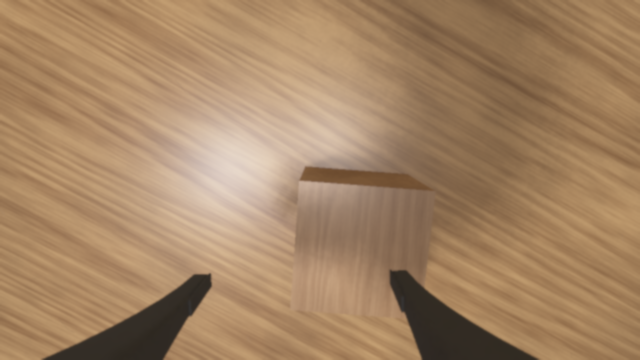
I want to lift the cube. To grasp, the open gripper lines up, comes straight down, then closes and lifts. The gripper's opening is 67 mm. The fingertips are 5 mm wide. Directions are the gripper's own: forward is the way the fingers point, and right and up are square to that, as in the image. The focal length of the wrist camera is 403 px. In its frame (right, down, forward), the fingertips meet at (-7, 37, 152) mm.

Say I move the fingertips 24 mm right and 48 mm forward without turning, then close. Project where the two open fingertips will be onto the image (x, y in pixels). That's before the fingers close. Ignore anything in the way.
(287, 241) and (422, 238)

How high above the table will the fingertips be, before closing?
39 mm

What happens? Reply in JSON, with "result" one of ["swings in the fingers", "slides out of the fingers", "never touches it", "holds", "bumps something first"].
{"result": "holds"}

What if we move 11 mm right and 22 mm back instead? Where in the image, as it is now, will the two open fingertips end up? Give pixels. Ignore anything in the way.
(226, 304) and (433, 300)

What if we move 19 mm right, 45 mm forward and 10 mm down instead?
(275, 262) and (412, 259)

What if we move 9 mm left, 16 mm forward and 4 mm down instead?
(200, 273) and (360, 270)
